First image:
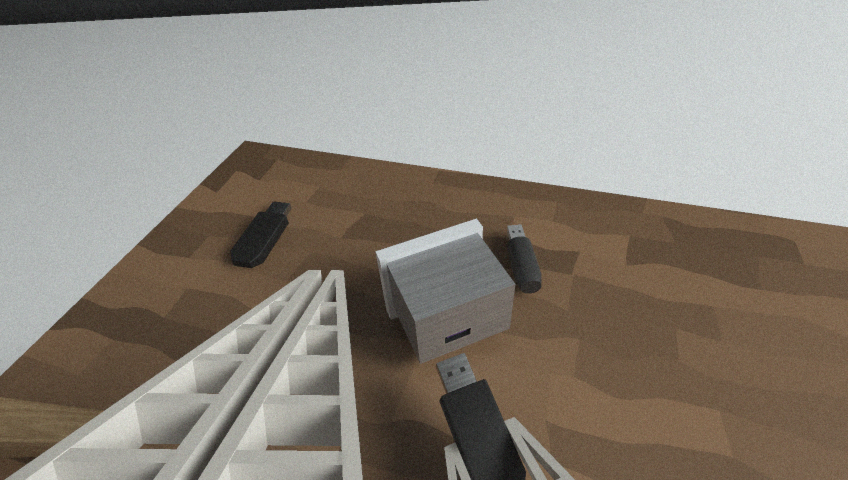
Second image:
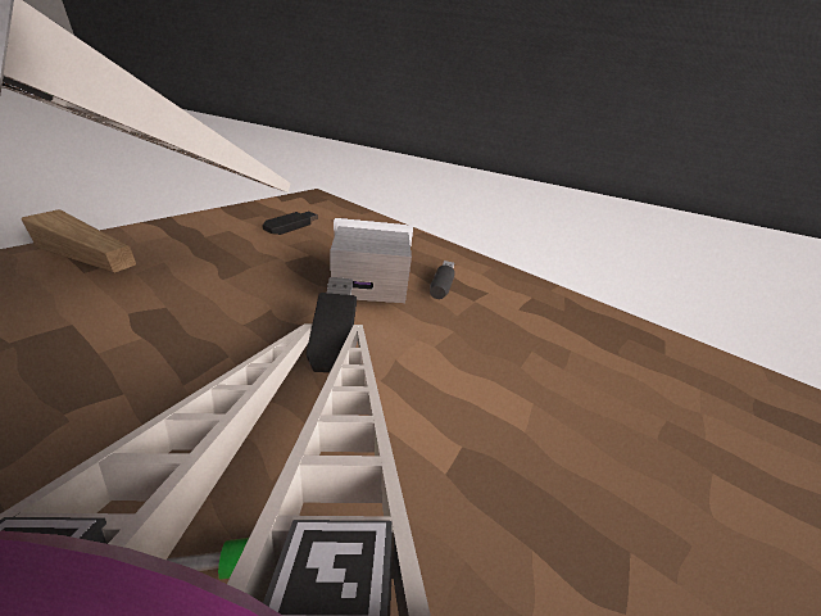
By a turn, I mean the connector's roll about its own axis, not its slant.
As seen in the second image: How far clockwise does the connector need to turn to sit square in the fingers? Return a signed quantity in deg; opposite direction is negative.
-7
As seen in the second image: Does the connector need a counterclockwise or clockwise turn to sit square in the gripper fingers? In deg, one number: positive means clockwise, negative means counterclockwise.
-7
